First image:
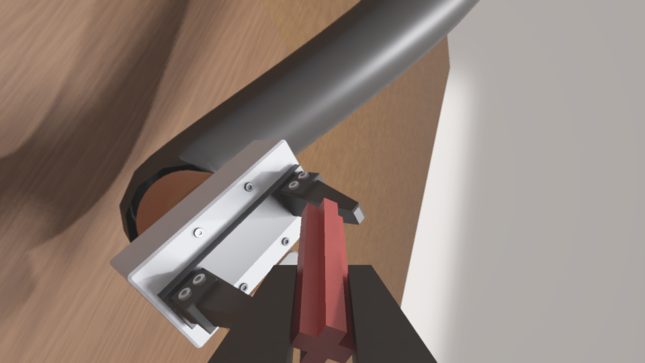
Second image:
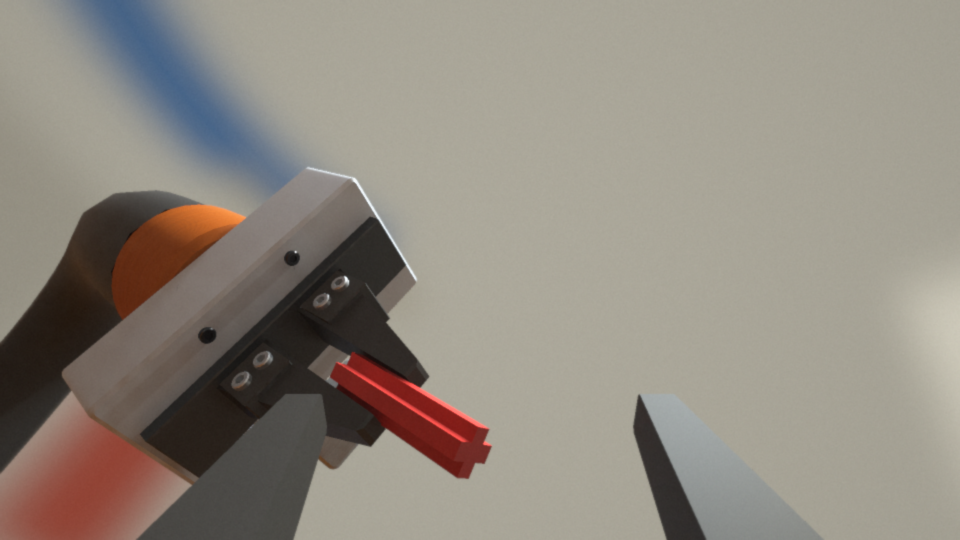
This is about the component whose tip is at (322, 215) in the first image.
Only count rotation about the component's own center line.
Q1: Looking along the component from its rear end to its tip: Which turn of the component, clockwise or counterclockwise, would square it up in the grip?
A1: Counterclockwise

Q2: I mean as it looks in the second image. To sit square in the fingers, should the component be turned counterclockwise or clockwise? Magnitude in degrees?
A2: 26° clockwise
